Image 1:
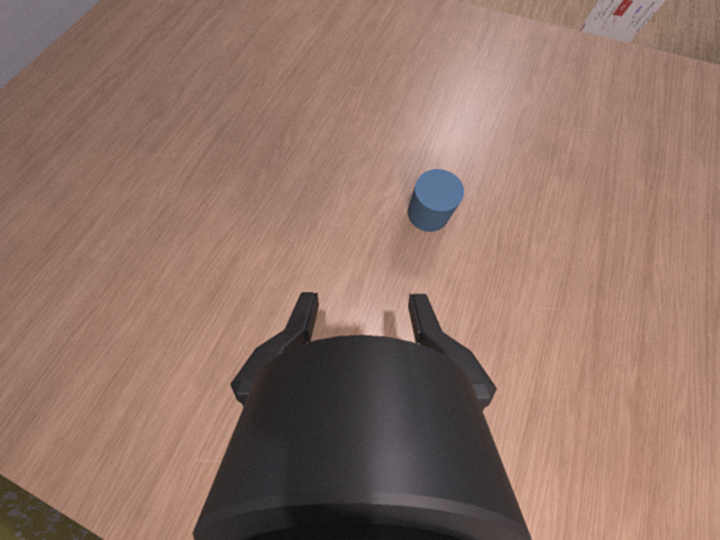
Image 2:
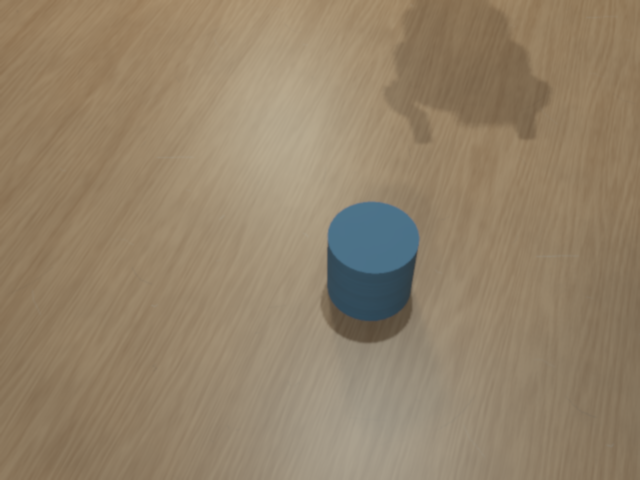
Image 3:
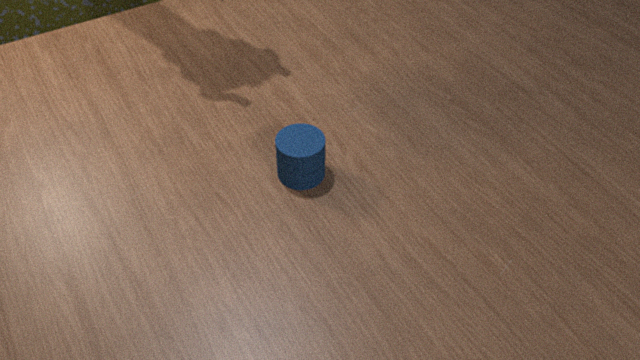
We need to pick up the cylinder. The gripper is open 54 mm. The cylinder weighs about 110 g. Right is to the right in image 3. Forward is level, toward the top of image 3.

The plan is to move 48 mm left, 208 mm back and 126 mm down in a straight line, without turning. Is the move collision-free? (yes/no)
yes
